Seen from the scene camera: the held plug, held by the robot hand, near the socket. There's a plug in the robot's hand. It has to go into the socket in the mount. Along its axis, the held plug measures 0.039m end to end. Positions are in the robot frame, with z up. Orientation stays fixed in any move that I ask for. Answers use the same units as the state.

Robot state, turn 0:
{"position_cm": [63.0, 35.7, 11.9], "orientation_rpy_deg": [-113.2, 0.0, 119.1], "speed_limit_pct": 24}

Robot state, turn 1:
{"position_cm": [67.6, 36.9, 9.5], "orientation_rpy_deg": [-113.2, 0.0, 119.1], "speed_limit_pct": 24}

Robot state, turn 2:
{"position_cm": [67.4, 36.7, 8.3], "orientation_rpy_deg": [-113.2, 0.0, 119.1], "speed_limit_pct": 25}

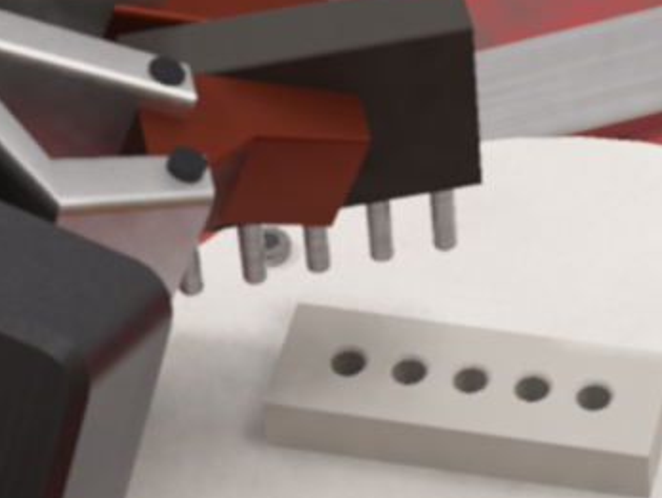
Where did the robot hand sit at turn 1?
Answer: [67.6, 36.9, 9.5]
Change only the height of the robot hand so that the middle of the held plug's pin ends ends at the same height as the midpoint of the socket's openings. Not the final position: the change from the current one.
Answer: [0.0, 0.0, -1.8]
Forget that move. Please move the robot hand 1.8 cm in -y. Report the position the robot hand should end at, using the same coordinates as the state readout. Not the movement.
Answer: [67.4, 34.9, 8.3]
